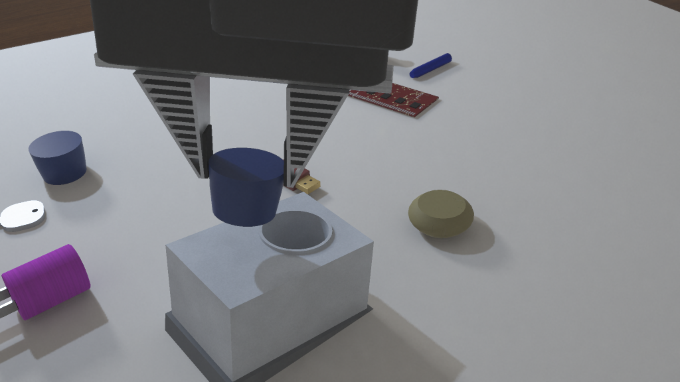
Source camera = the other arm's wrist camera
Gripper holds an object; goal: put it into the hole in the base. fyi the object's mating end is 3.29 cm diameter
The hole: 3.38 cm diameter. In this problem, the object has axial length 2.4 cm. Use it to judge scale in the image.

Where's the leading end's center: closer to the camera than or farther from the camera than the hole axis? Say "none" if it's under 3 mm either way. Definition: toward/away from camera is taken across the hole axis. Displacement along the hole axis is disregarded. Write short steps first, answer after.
Leading end at (244, 210), hole at (295, 229)
Gap along the axis ≈ 19.6 mm
Pushed straight in, it lands at (245, 244)
Its miss has a component of 15.0 px closer to the camera
Scale that way ≈ 1.19 px/mm
Offset = 15.0 / 1.19 = 12.6 mm
=> closer
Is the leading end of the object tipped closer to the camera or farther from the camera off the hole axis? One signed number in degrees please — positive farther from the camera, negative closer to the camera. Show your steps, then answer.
If it were straight, the object would be seen about 57° from end-on
It's seen about 60° from end-on
Its tail end leans 60 - 57 = 3° farther from the camera, so its leading end points closer to the camera
=> -3
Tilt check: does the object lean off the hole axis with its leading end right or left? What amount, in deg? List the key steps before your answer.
Leading end at (244, 210)
20 mm back along its center line: (247, 172)
If it were straight, that would be at (243, 173)
The difference has a component of 3.6 px right
At about 2.23 px/mm, that's 3.6 / 2.23 = 1.6 mm
Its tail end leans asin(1.6 / 20) = 5° that way, so its leading end points left
=> left, 5 deg
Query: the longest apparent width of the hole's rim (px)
67 px
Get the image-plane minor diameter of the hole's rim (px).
39 px
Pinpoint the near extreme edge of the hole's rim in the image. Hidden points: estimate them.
(296, 249)
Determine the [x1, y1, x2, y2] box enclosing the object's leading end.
[212, 195, 275, 226]
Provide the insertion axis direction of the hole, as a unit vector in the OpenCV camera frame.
[-0.06, 0.85, 0.52]
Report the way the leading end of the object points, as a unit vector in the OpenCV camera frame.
[-0.13, 0.89, 0.45]
